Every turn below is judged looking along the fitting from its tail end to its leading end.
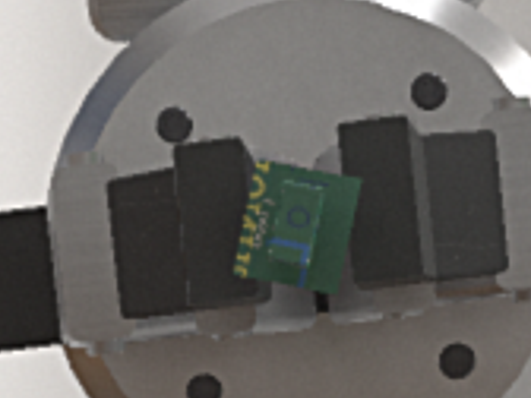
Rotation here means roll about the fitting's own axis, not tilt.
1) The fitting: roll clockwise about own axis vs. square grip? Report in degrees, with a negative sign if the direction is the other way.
-18
